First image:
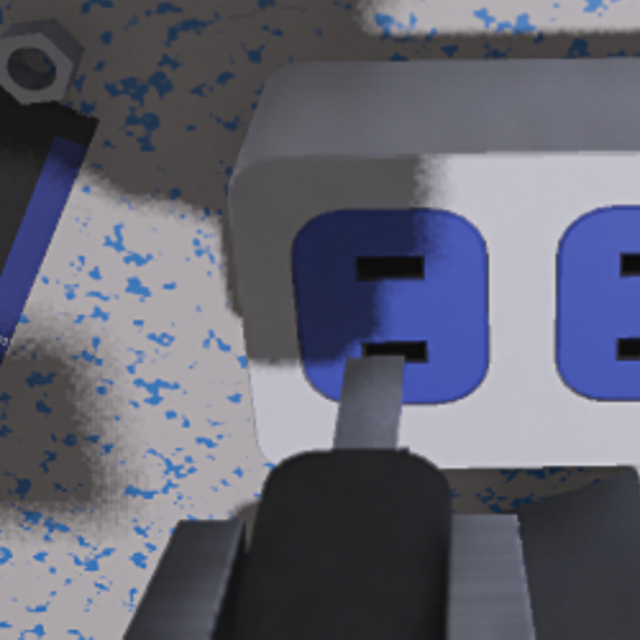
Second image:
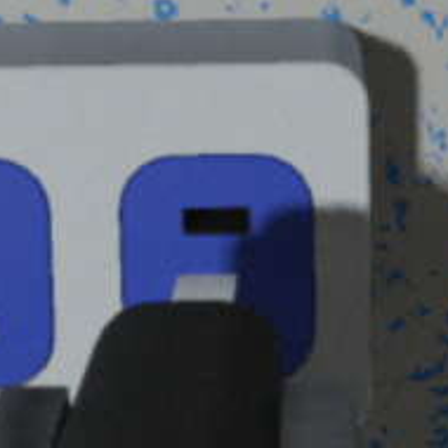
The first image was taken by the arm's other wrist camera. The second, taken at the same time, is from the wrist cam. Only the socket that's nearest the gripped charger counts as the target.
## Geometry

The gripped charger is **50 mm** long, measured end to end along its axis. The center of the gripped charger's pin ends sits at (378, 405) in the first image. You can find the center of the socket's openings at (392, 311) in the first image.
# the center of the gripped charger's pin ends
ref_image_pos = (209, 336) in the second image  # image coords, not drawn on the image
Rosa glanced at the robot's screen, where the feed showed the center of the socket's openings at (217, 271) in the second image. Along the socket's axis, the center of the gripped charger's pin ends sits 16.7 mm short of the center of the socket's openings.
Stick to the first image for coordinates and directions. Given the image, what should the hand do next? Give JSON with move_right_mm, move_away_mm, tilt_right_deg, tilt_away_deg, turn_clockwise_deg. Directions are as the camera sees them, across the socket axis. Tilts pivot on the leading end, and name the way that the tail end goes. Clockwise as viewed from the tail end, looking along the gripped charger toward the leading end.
{"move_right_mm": 0.4, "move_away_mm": -0.1, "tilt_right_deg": 0, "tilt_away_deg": 0, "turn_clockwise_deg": 0}
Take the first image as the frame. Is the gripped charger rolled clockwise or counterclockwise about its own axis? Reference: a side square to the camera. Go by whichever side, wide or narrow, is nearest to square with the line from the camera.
counterclockwise
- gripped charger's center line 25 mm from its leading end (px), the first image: (357, 598)
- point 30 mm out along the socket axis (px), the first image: (372, 498)
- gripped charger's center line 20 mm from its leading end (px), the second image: (190, 439)
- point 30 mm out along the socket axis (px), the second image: (193, 401)
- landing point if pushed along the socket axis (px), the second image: (220, 271)
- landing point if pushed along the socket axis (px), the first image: (389, 311)
